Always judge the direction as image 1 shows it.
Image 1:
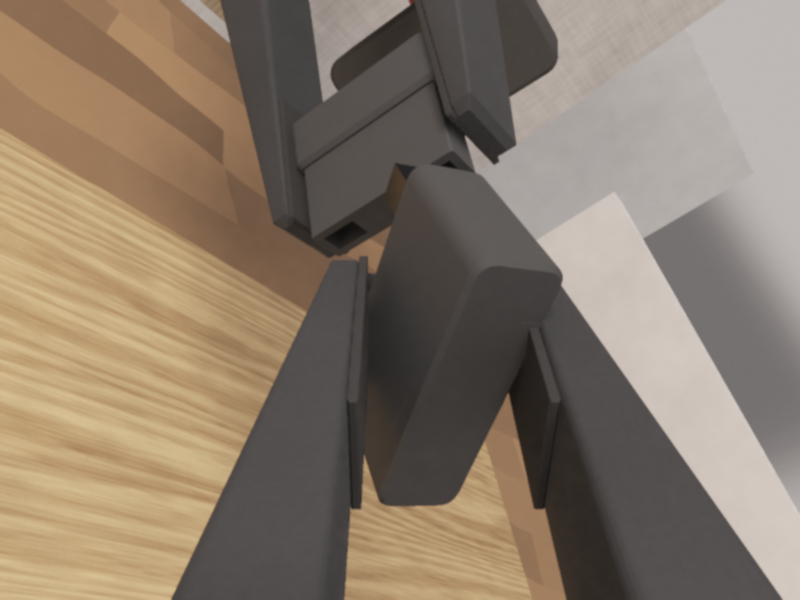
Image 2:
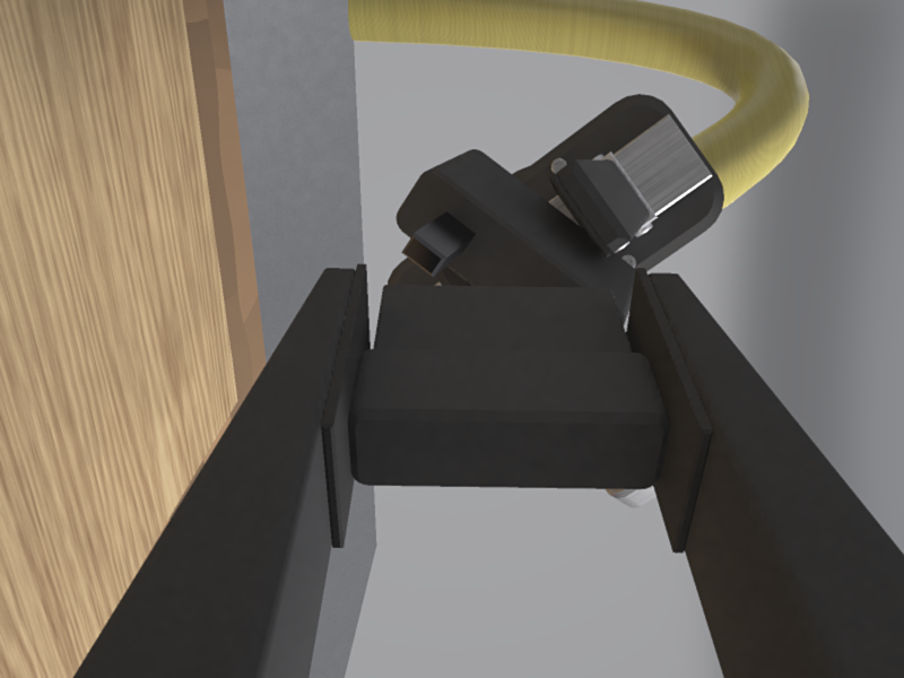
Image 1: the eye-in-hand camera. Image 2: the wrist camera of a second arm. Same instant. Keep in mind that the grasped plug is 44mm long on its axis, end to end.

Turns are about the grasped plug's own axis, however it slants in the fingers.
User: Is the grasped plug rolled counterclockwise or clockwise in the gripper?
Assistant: clockwise
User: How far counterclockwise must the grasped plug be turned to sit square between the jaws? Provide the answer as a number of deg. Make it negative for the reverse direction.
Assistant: 17
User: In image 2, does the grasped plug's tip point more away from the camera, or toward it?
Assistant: toward
